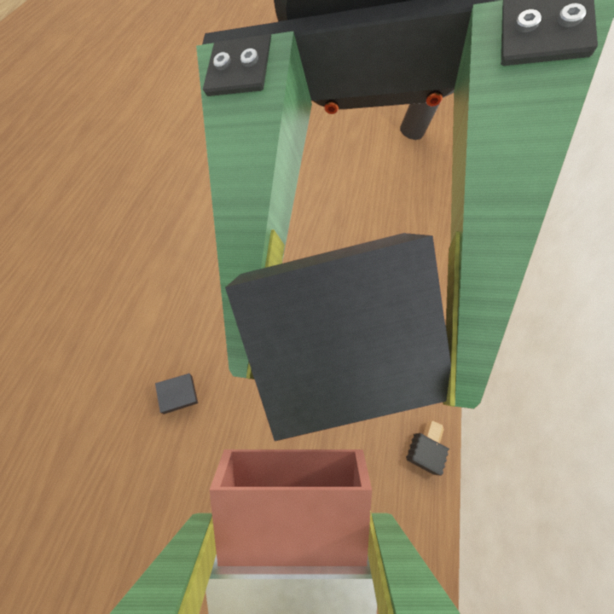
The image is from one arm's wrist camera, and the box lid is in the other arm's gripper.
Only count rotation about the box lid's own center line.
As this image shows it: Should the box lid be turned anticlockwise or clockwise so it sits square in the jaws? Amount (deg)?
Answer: clockwise, 17°
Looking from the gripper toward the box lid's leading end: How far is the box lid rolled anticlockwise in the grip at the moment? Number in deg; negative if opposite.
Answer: 17
